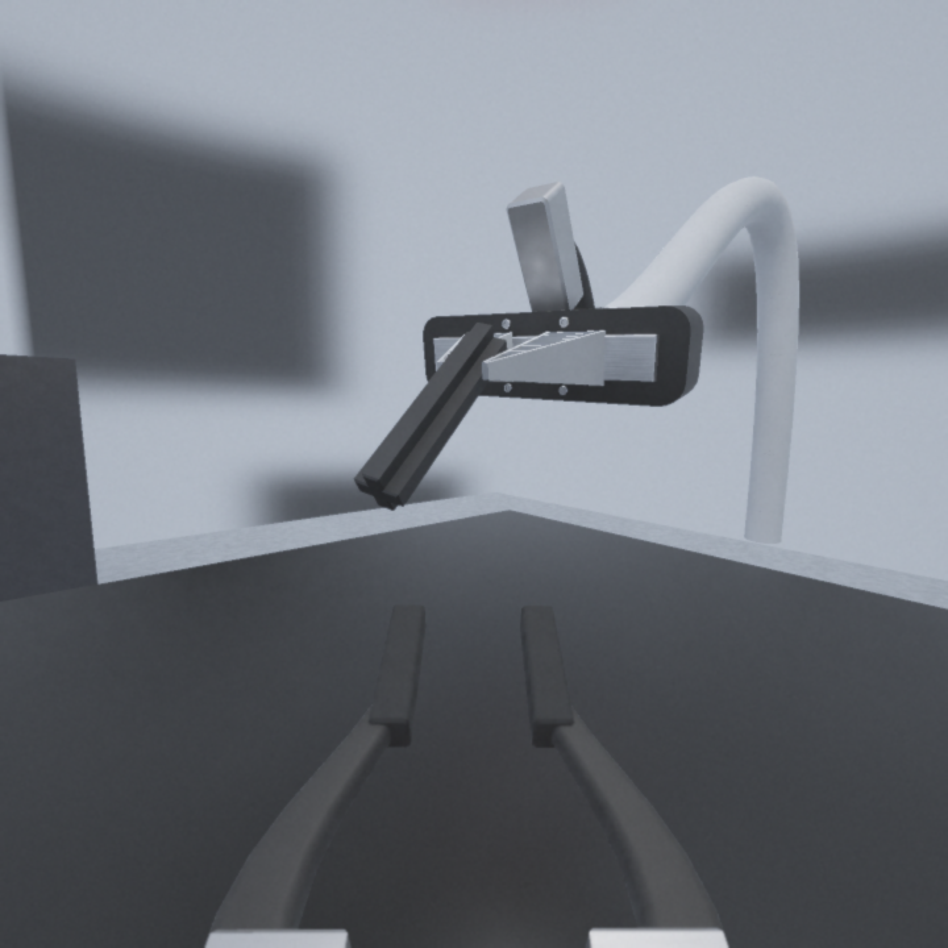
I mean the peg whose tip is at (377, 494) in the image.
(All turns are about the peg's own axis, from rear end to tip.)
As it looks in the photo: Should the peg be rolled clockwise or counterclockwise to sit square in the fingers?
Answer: counterclockwise
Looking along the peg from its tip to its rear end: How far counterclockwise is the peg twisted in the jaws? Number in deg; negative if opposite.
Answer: -13
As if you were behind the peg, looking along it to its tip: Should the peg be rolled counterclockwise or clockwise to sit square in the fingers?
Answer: clockwise
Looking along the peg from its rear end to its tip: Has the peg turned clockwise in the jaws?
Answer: no
